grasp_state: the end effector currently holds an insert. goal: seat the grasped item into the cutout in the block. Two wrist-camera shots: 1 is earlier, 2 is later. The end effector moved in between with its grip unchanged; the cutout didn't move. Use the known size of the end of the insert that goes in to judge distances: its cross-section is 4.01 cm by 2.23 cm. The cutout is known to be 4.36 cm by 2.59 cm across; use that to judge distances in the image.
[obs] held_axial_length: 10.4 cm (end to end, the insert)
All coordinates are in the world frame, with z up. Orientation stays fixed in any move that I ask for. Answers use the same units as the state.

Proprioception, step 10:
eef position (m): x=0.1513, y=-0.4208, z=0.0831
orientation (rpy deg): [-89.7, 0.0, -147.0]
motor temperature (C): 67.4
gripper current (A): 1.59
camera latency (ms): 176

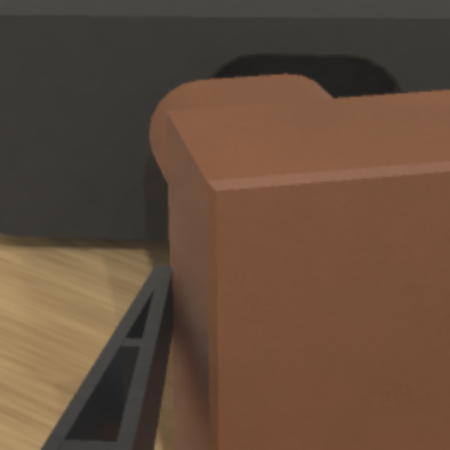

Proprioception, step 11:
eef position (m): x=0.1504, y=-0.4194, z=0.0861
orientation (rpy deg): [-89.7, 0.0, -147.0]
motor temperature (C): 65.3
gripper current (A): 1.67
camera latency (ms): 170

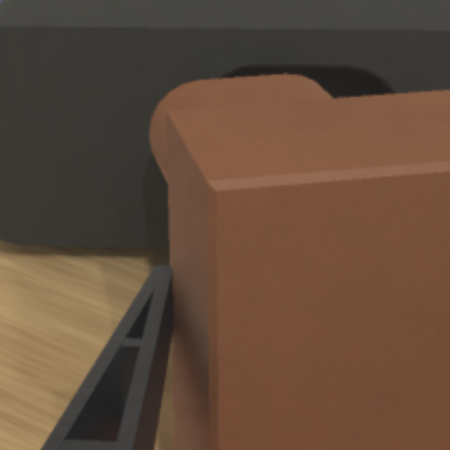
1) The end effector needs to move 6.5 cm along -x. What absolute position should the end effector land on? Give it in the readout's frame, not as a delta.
x=0.0854, y=-0.4194, z=0.0861
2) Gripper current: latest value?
1.67 A
